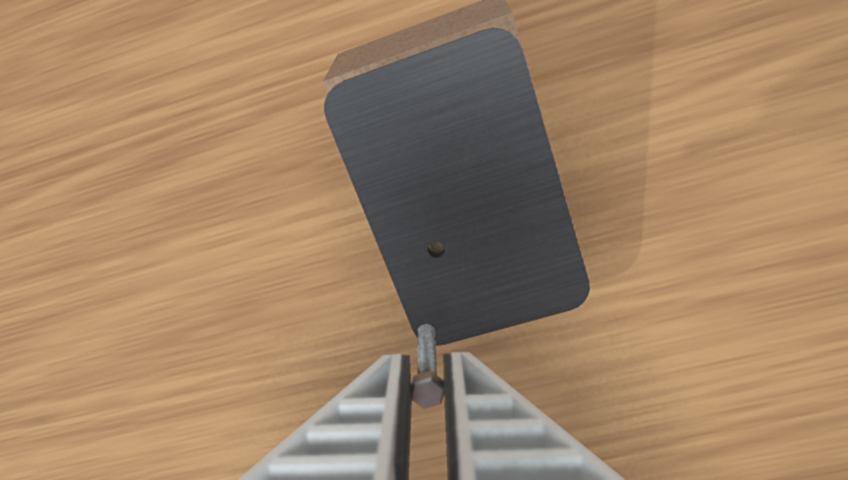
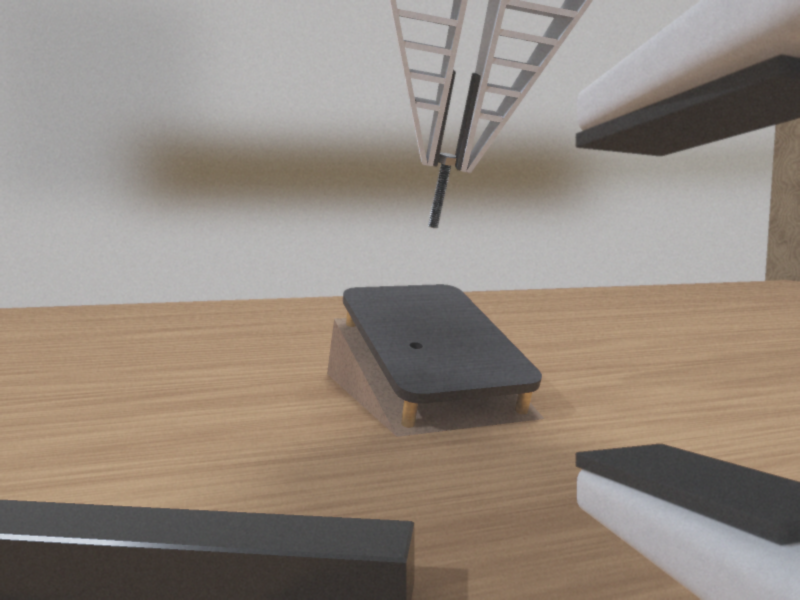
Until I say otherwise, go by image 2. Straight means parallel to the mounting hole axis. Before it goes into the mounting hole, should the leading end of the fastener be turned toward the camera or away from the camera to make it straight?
away
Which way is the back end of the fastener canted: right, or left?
It's canted right.
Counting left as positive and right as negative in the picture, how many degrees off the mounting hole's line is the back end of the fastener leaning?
-3.8°
